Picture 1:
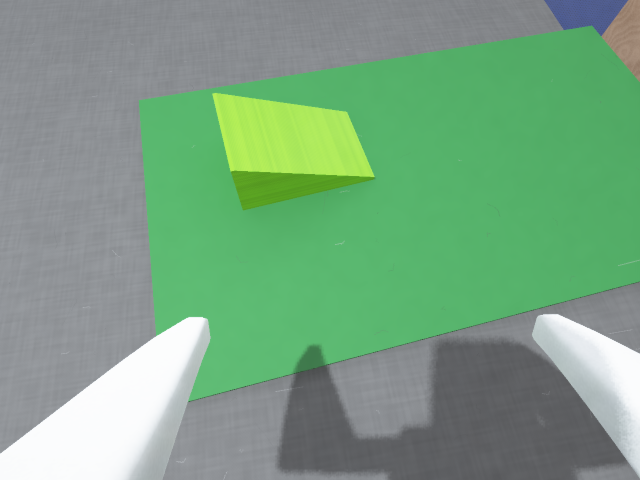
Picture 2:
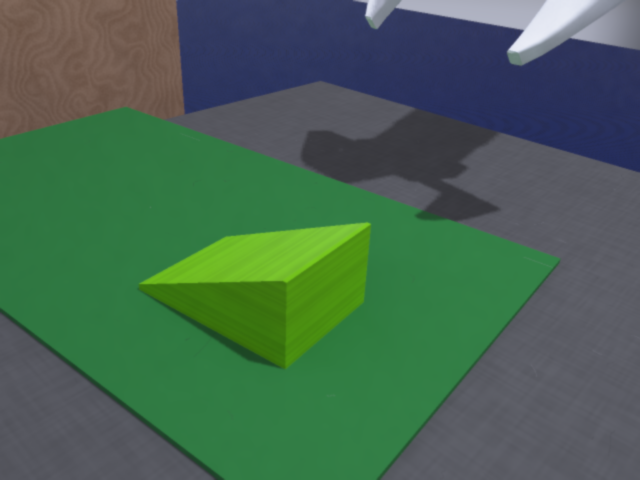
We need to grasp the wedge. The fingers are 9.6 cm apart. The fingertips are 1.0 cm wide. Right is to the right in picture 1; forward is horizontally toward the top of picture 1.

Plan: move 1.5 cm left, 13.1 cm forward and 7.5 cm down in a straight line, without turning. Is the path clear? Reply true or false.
false
